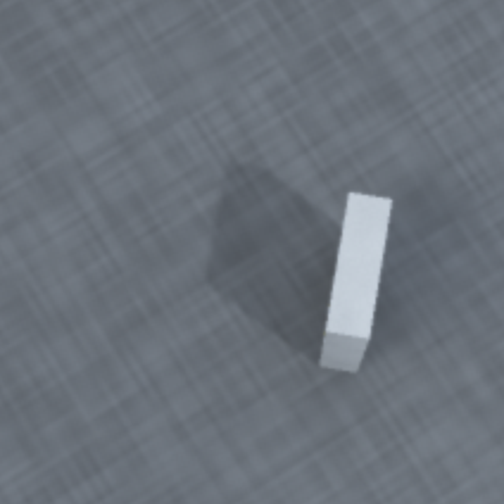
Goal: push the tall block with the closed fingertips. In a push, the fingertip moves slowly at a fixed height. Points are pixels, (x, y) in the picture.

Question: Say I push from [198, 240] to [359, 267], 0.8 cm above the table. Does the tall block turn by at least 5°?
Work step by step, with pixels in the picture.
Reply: In the picture, it goes mostly right.
The center of mass is at [353, 288]. Projected to the push's height, it's at [349, 304].
The push's line passes above the center of mass.
Pushing right, above the center of mass, turns it clockwise.
Answer: Yes
